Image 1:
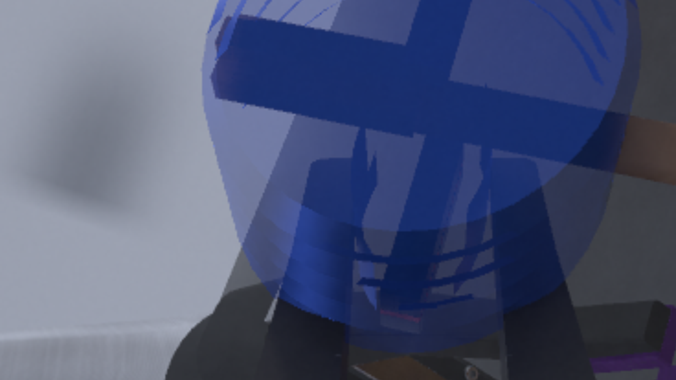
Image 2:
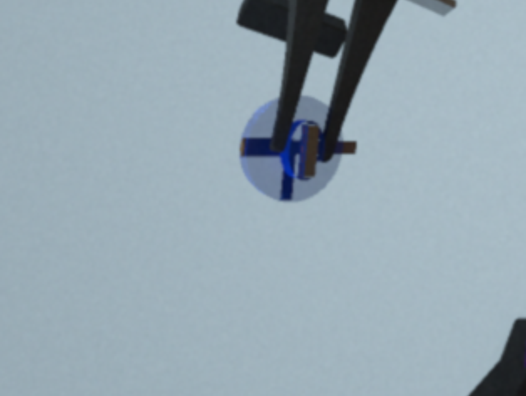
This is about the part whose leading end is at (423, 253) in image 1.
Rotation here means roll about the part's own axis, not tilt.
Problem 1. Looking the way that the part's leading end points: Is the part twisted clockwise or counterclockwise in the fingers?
clockwise
